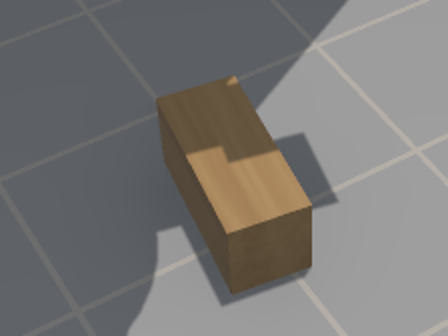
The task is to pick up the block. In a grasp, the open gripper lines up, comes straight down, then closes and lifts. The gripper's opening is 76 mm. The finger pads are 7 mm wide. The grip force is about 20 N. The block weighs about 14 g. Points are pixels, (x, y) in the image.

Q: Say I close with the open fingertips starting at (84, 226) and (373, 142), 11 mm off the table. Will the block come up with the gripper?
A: Yes
